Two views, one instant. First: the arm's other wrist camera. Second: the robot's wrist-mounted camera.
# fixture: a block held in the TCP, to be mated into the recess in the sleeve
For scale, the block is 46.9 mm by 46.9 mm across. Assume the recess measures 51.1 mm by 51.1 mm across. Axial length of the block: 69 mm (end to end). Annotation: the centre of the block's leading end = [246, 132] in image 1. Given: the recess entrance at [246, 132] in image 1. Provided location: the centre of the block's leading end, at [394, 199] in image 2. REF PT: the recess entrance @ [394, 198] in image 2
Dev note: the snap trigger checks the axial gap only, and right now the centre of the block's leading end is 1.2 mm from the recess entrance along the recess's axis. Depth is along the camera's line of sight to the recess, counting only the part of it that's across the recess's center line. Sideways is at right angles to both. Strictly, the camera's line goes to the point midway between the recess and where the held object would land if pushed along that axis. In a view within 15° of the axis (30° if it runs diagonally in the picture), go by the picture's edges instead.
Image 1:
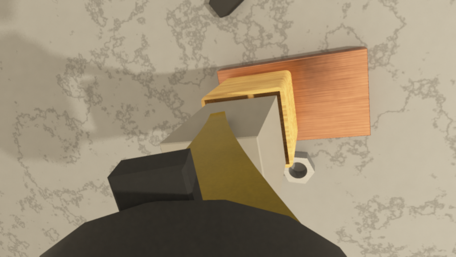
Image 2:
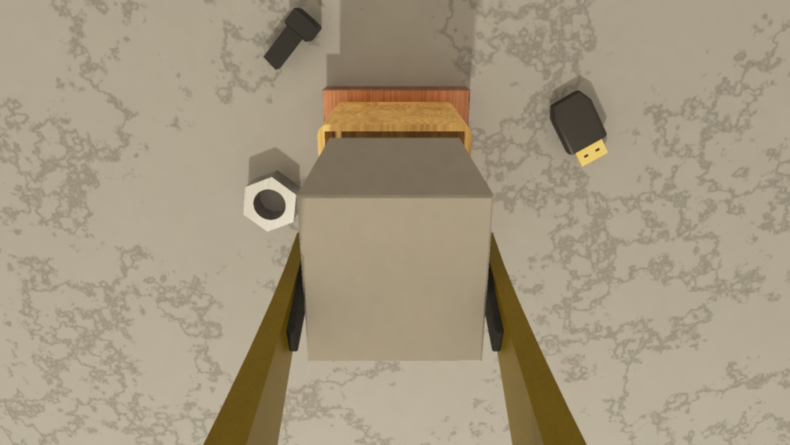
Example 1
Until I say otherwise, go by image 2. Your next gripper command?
It's lined up and straight, so slide it straight in.
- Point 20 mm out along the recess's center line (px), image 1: [240, 144]
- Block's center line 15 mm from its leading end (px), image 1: [241, 141]
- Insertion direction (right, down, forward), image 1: [0.26, -0.35, 0.90]
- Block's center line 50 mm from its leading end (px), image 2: [394, 253]
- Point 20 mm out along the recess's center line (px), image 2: [394, 216]
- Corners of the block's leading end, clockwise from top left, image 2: [331, 139], [457, 139], [452, 254], [336, 254]
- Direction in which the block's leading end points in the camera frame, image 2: [0.00, -0.35, 0.94]
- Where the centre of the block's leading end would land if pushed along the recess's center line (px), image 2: [394, 198]
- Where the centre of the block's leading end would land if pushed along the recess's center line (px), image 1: [246, 132]
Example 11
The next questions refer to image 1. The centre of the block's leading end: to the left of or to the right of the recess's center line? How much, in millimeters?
0.0 mm
